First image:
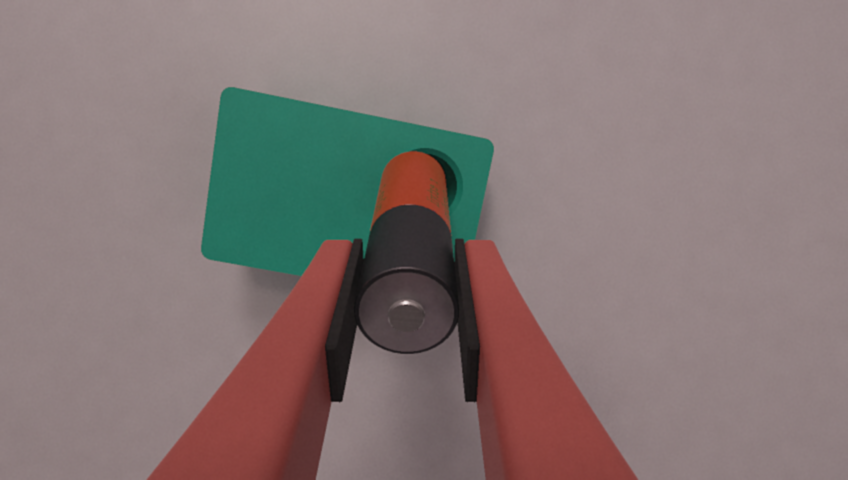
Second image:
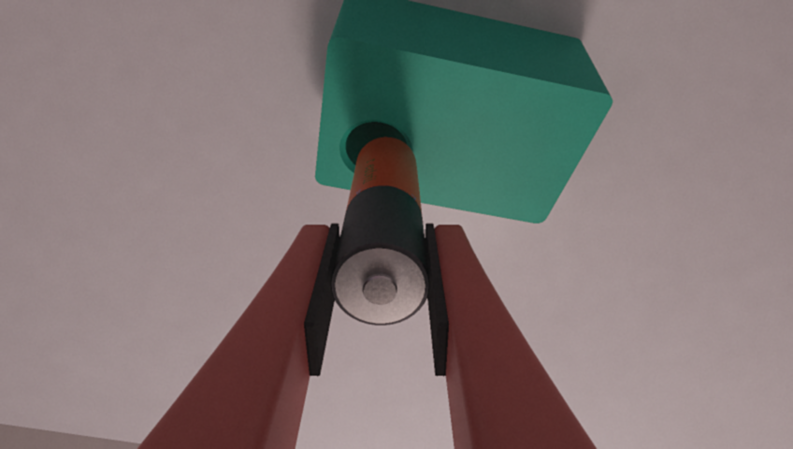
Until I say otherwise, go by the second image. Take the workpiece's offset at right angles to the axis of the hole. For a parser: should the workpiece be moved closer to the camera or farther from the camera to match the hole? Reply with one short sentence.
It should be moved closer to the camera.

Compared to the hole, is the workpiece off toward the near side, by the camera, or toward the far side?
Toward the far side, 1.3 mm.

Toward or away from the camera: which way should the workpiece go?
Toward the camera

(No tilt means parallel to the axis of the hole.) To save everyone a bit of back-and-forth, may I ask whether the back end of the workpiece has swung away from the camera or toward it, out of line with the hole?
Toward

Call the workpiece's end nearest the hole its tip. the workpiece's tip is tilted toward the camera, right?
no

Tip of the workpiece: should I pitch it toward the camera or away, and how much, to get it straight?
Toward, 17.4°

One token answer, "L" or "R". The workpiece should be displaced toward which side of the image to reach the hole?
L

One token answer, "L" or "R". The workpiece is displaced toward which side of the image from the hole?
R
